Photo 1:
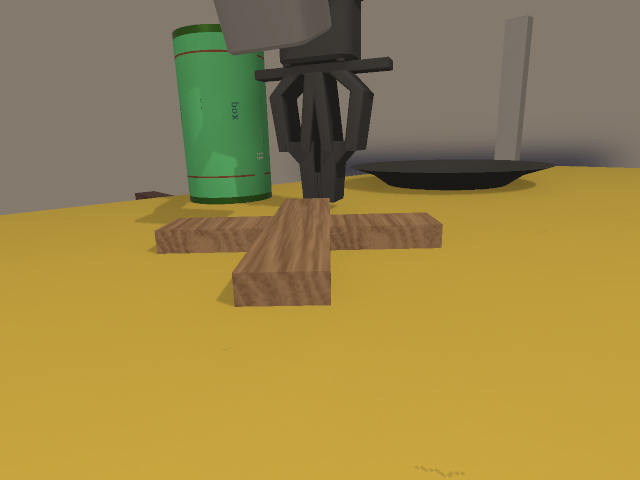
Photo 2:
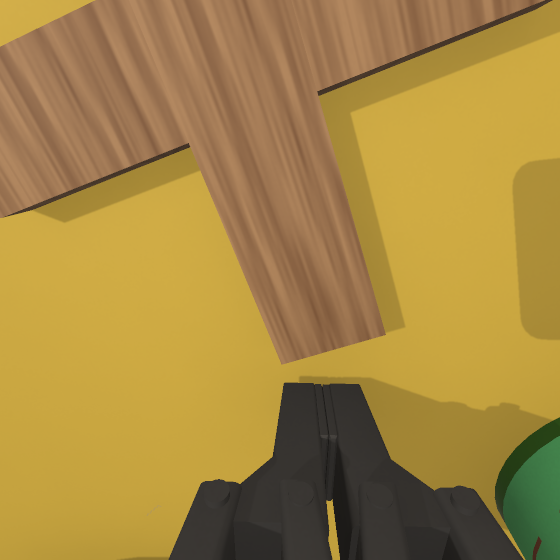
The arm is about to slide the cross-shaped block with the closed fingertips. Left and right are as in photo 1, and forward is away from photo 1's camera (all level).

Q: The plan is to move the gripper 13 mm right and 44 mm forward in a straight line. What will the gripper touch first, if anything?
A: Nothing
